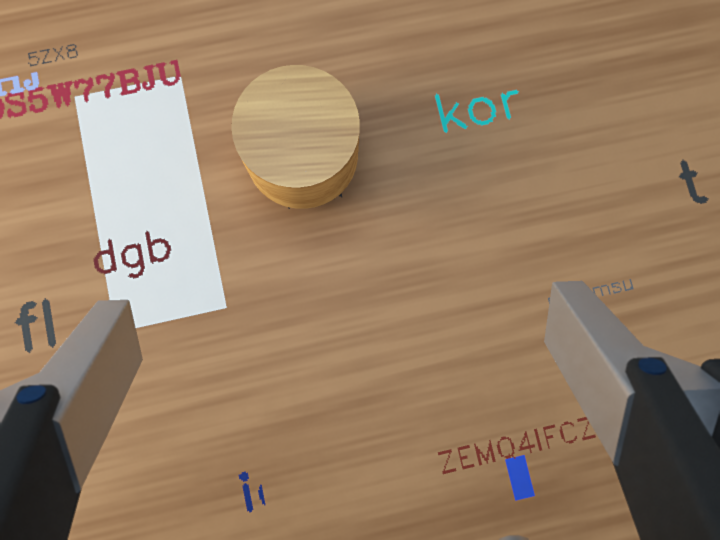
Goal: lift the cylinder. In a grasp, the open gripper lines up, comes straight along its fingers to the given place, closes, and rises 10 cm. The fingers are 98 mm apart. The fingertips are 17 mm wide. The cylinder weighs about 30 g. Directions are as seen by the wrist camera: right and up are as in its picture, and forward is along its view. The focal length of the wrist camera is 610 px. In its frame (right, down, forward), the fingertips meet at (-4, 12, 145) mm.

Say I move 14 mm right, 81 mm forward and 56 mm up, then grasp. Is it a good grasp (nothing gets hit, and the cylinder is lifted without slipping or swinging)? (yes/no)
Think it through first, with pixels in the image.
Open fingertips: (253, 156) and (517, 147)
Their height above the table: 21 mm
Way in: a finger hits the cylinder at (248, 166).
Answer: no

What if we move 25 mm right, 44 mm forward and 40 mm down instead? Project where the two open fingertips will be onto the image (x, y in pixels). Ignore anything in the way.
(268, 446) and (583, 430)

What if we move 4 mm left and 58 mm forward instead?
(187, 313) and (481, 301)

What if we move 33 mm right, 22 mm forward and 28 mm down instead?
(289, 424) and (645, 407)

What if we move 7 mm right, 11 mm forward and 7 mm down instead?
(181, 354) and (562, 337)

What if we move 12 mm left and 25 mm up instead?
(85, 223) and (497, 207)

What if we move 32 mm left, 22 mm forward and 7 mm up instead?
(48, 298) and (407, 283)

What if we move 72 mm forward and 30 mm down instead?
(210, 396) and (486, 383)
